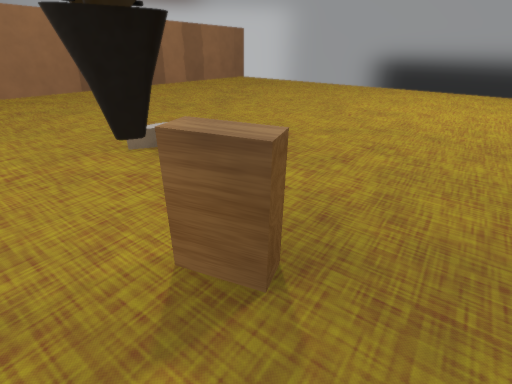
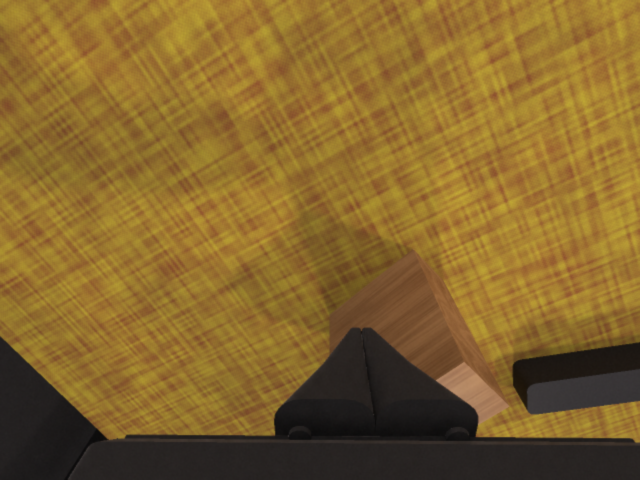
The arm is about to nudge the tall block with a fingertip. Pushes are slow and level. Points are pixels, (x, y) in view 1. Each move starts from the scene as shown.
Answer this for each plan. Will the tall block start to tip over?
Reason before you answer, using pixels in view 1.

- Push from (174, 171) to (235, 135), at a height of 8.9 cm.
Center of mass: (225, 204)
The push is 8.9 cm up, and the edge of the base is 1.5 cm past the center of mass.
Tipping takes table friction over about 0.2, and most tables have more.
Answer: Yes

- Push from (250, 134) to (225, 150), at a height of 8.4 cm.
Center of mass: (225, 204)
The push is 8.4 cm up, and the edge of the base is 1.5 cm past the center of mass.
Tipping takes table friction over about 0.2, and most tables have more.
Answer: Yes
